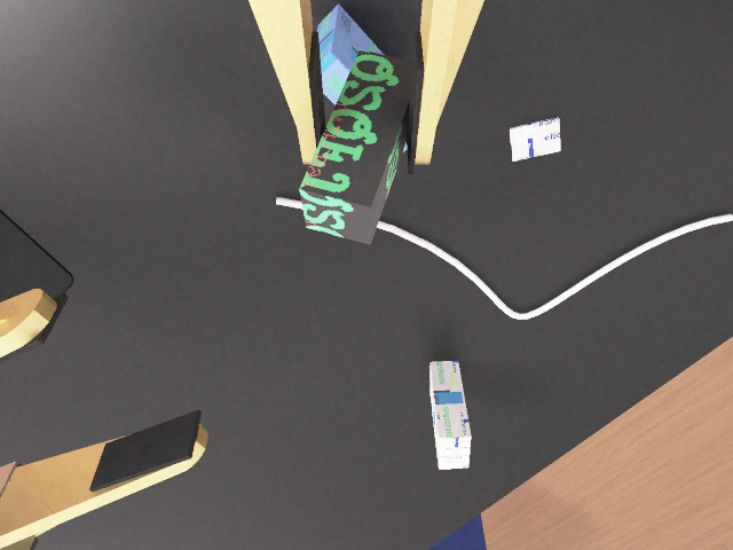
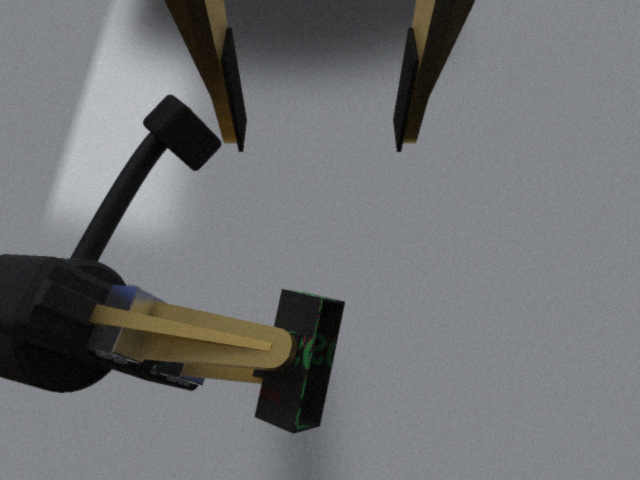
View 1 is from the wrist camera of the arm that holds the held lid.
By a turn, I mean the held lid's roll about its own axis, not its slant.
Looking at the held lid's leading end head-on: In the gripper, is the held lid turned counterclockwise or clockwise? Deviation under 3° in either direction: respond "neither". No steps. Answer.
counterclockwise
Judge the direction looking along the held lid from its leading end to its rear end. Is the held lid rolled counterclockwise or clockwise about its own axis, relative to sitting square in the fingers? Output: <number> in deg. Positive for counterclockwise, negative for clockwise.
17
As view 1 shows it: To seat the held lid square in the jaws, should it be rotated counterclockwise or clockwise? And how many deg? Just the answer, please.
17° counterclockwise
